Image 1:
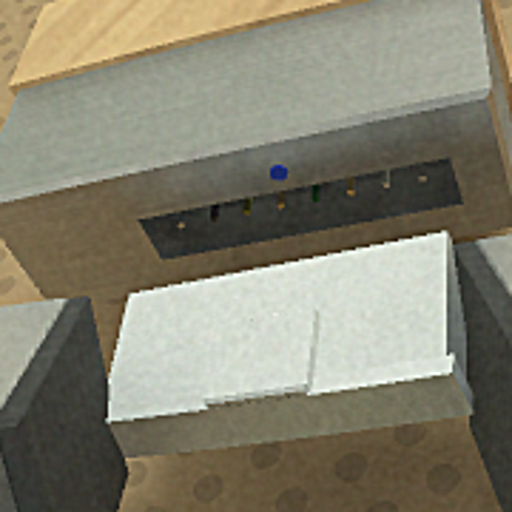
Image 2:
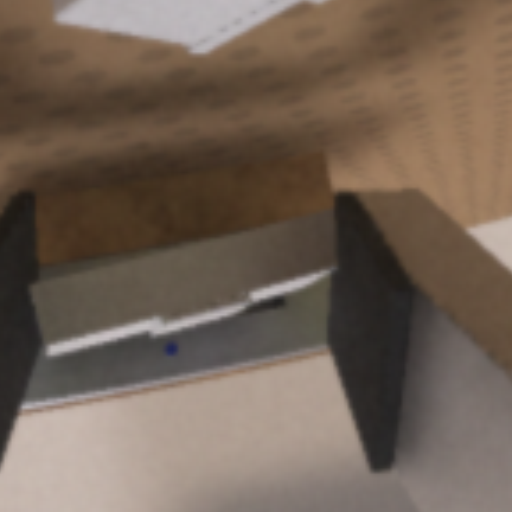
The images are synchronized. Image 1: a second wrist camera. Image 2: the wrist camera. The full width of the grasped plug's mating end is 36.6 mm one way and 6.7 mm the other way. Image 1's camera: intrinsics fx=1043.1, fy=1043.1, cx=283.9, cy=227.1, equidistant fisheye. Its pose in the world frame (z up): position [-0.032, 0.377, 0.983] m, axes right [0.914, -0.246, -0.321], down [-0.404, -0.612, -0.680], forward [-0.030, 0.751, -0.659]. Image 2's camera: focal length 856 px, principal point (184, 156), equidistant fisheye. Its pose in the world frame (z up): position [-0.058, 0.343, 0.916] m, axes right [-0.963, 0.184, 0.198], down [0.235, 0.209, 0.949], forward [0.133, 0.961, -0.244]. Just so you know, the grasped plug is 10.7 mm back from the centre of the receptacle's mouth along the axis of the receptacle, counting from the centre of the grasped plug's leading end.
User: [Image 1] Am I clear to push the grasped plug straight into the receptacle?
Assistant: No. Swing the grasped plug's tail end 3° towards the camera, pivoting on its leading end. Turn it 5° clockwise, as seen from its tail end. Then push it straight in.
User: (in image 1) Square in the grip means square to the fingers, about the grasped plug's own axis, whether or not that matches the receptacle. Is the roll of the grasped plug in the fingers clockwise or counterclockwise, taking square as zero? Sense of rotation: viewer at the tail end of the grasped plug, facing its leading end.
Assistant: Counterclockwise
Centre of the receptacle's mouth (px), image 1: (297, 212)
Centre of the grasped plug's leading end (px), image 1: (291, 282)
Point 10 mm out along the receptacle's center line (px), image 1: (291, 277)
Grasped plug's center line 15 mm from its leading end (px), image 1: (275, 400)
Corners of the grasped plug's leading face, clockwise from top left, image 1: (130, 292), (447, 229), (465, 270), (158, 326)
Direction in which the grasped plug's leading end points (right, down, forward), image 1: [0.11, -0.74, 0.66]
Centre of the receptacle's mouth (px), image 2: (162, 306)
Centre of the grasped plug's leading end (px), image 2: (171, 298)
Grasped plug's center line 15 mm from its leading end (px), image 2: (193, 278)
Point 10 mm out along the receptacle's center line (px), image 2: (171, 298)
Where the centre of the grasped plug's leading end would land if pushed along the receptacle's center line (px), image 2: (162, 306)
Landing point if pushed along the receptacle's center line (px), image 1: (297, 211)
